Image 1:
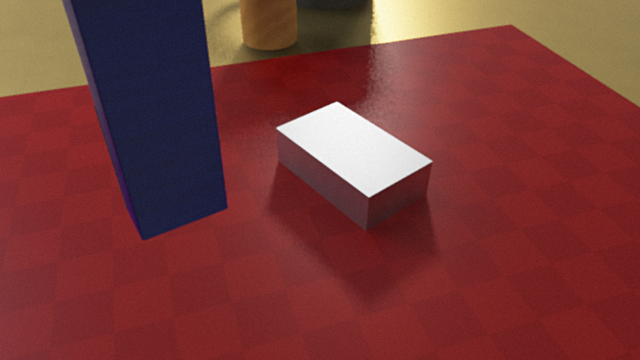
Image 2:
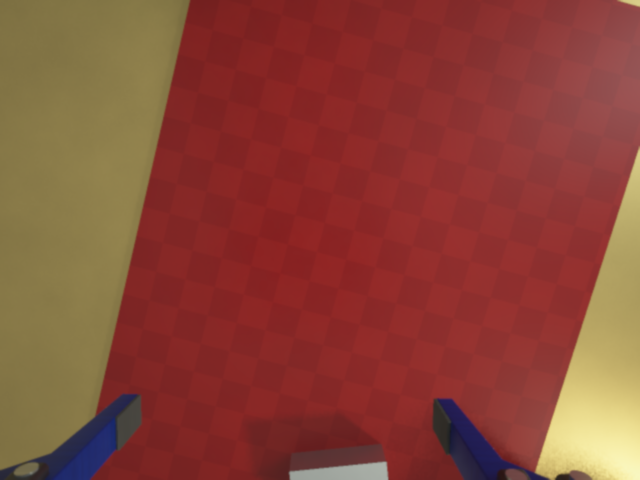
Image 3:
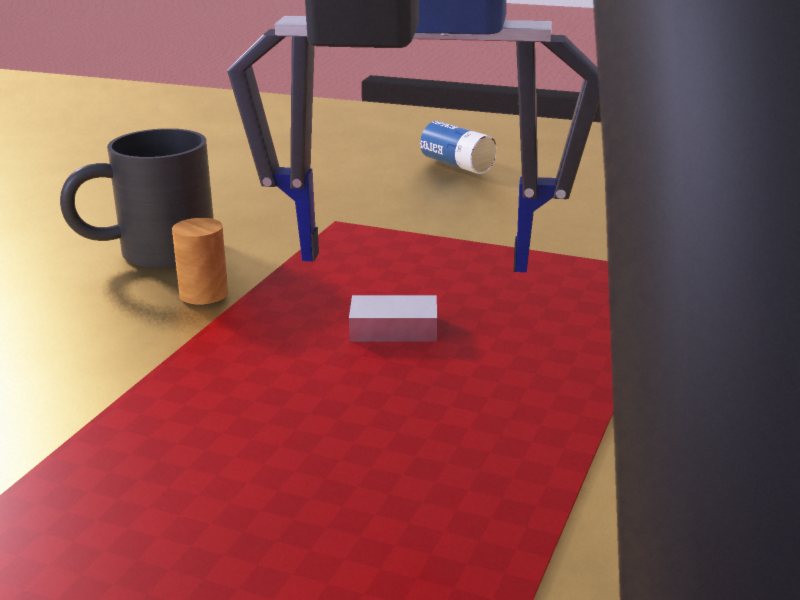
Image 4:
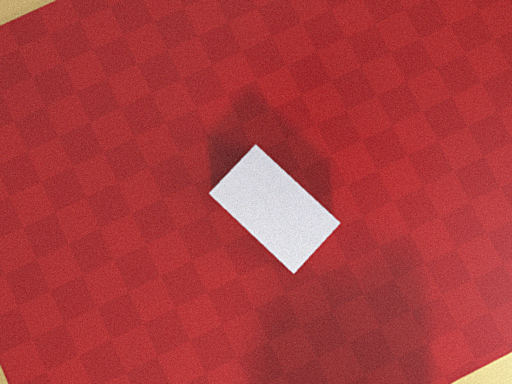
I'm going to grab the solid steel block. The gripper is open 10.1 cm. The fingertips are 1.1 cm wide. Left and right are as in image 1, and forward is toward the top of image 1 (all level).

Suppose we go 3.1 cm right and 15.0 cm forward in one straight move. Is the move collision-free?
Yes
